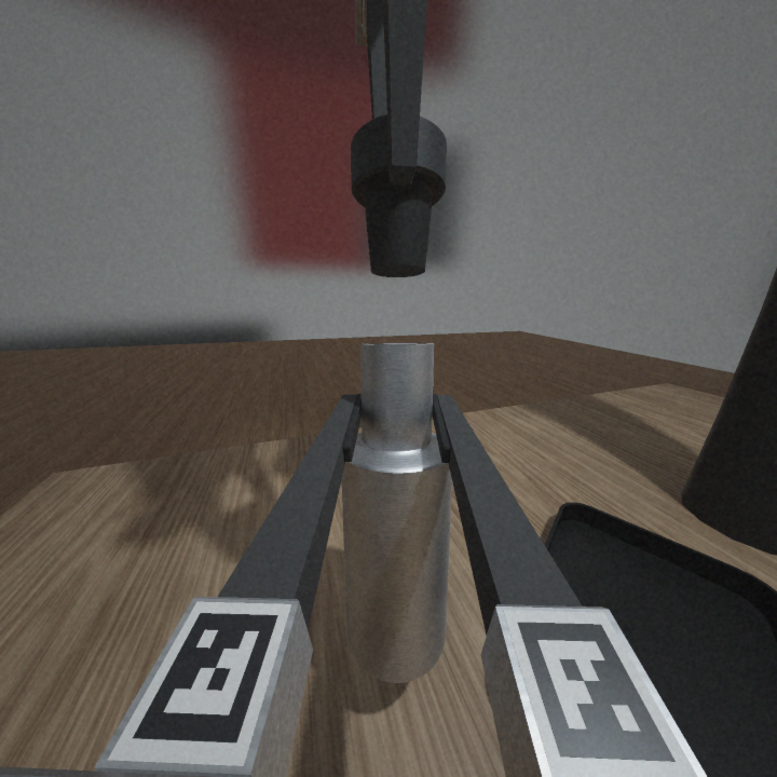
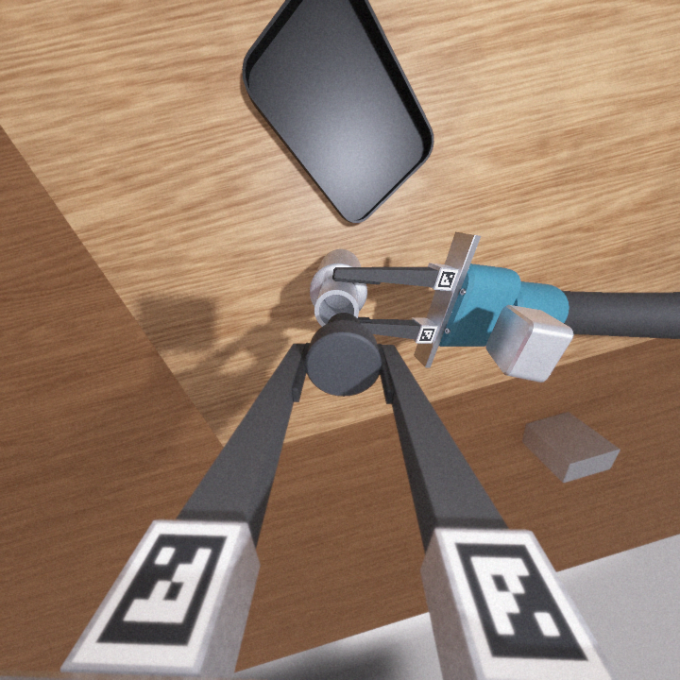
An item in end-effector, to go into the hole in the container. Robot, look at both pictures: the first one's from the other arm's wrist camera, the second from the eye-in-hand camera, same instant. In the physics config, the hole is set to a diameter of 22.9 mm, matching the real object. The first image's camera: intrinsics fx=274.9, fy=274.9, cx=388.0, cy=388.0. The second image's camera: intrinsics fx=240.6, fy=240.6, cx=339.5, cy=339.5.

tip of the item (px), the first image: x=397, y=271
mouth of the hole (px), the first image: x=396, y=344
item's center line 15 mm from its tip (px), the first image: x=398, y=225
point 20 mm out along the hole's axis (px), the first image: x=397, y=290
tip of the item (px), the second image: x=343, y=328
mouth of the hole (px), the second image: x=336, y=311
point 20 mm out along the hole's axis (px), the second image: x=335, y=324
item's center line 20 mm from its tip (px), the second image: x=343, y=346
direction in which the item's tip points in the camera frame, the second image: [0.02, -0.46, 0.89]
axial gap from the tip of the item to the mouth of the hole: 25.6 mm
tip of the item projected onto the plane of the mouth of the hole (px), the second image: x=344, y=312
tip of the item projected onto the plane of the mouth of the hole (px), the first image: x=397, y=344
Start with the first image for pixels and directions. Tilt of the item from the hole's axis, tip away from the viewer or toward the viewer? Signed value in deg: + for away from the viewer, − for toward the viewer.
0
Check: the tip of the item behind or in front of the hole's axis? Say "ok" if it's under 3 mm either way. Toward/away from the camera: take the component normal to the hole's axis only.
in front
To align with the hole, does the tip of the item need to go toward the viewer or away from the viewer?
away
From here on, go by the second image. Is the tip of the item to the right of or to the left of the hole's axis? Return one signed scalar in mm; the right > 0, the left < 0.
4.9
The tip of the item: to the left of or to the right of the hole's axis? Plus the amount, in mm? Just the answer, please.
4.9 mm right
